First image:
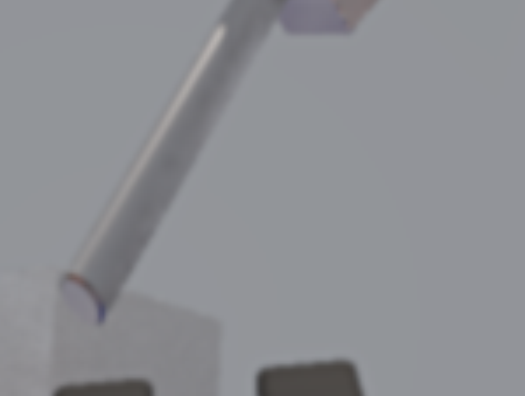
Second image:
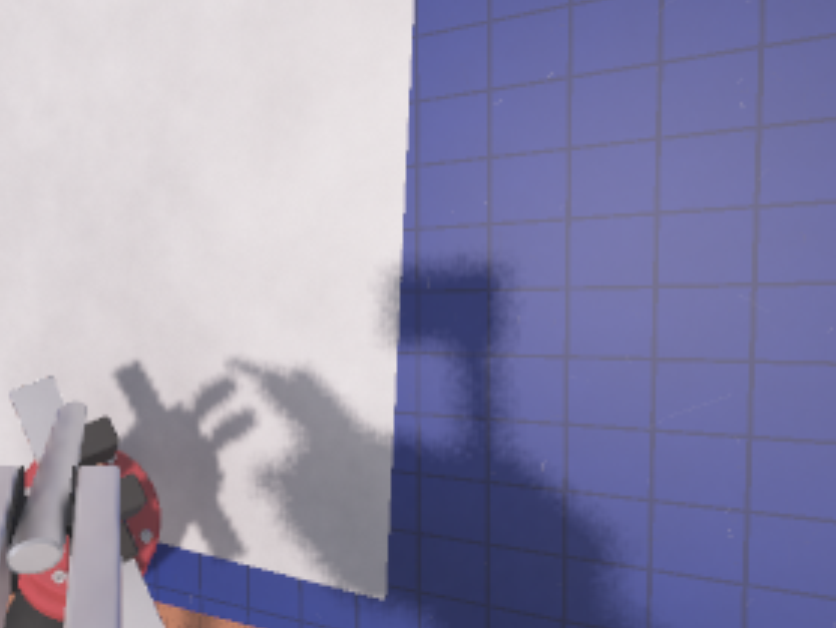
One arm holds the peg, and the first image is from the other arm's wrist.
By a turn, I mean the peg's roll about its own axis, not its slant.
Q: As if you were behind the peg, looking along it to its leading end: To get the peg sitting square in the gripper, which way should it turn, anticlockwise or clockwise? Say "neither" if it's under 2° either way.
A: clockwise
